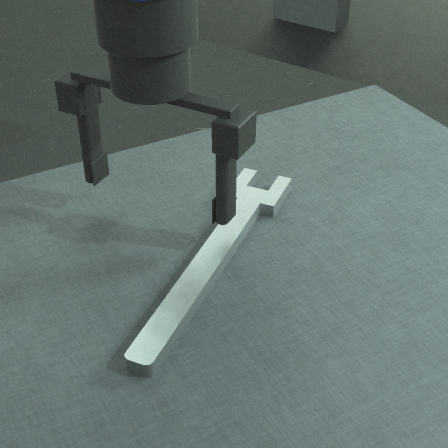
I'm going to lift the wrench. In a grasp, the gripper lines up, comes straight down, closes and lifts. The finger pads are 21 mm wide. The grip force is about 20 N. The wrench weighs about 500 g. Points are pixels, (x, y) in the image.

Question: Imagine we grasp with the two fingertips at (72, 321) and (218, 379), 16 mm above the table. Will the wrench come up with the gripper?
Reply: No.
